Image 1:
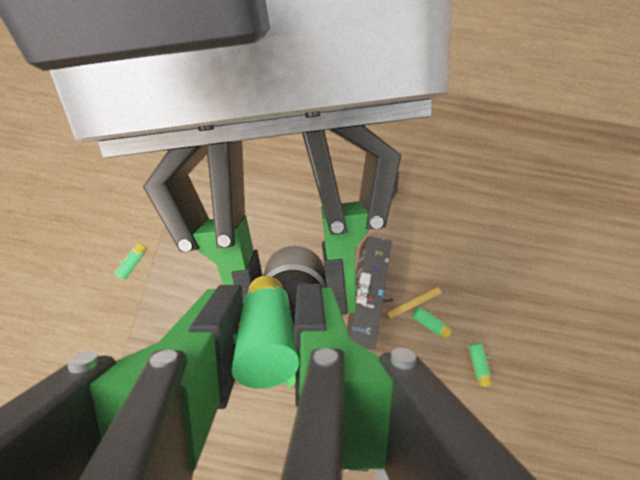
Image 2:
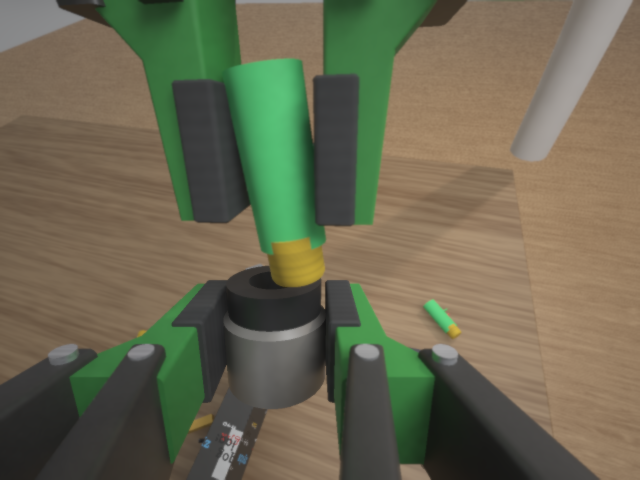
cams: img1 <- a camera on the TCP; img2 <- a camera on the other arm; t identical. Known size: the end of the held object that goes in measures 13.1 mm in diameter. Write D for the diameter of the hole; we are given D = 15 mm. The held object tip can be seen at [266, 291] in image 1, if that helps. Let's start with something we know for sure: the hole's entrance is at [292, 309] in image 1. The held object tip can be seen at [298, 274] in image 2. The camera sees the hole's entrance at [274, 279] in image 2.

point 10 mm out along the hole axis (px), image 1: [291, 324]
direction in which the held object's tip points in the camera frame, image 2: [0.14, 0.92, 0.36]
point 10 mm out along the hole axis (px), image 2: [273, 246]
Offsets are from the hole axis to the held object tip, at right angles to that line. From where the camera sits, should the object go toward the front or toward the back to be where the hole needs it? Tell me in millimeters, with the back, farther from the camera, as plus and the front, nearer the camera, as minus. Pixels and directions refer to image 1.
+11 mm
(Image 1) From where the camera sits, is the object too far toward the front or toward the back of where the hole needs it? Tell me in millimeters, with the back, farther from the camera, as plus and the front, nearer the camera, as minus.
-11 mm
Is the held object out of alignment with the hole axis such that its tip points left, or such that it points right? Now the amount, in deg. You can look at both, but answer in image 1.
5.7° left
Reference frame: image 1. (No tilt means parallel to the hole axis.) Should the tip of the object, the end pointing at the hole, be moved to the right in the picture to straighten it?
Yes
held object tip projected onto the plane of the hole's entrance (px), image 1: [268, 283]
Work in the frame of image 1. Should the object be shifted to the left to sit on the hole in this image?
No
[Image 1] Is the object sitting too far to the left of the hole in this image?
Yes
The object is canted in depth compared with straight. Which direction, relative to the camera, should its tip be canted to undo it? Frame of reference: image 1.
Toward the camera
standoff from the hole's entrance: 6 mm
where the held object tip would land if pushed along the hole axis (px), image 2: [299, 298]
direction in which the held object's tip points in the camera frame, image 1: [-0.15, -0.24, 0.96]
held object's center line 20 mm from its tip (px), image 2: [284, 194]
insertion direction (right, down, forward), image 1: [-0.02, -0.38, 0.92]
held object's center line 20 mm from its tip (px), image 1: [266, 316]
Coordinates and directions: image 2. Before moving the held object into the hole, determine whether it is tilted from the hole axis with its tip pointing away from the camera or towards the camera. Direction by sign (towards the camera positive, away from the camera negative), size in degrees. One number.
-6.5
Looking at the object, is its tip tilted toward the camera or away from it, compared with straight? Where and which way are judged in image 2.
away
